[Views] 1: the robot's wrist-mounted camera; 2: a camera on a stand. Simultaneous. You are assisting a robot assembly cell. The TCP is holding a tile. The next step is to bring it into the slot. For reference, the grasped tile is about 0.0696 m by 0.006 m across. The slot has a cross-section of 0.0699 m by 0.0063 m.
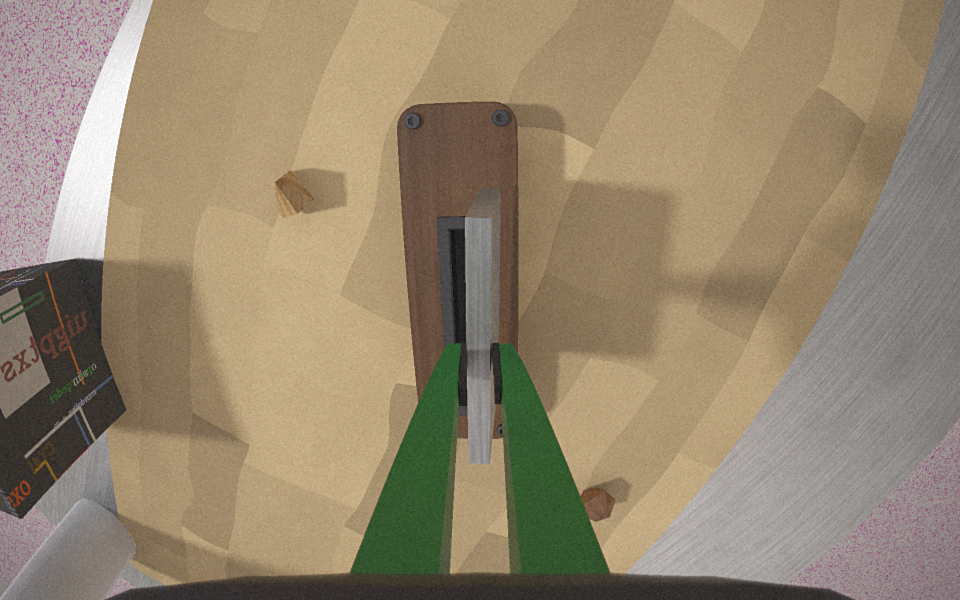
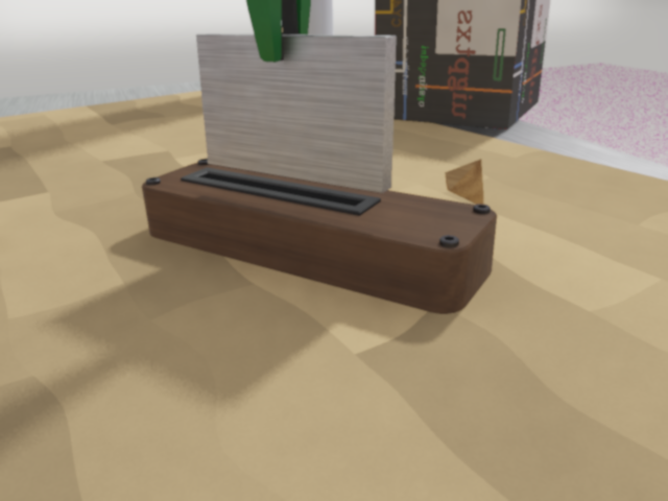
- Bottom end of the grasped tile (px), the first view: (490, 293)
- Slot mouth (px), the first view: (463, 325)
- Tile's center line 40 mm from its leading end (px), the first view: (479, 351)
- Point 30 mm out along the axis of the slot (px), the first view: (456, 366)
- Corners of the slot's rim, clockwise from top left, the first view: (449, 230), (468, 229), (474, 407), (458, 406)
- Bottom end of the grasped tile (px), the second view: (292, 175)
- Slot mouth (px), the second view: (274, 186)
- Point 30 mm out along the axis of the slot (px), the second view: (268, 102)
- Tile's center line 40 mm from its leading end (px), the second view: (287, 45)
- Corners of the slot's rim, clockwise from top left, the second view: (196, 175), (207, 171), (363, 199), (354, 205)
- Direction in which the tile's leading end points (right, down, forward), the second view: [0.01, 0.93, 0.38]
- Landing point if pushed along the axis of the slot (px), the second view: (293, 202)
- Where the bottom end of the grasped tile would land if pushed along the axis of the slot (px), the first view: (490, 283)
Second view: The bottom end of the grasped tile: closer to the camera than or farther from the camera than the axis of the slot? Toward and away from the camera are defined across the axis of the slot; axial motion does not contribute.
Closer
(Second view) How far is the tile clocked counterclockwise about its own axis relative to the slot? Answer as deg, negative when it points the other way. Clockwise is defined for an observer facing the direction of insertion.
-1
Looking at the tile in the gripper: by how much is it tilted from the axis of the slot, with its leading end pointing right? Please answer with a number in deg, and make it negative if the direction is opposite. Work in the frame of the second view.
-1
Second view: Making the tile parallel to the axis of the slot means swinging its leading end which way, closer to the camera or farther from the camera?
Farther
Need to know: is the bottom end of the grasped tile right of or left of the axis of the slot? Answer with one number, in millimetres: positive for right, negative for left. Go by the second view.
6.4
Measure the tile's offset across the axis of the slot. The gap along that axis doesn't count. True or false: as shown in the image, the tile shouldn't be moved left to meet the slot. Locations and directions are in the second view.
False
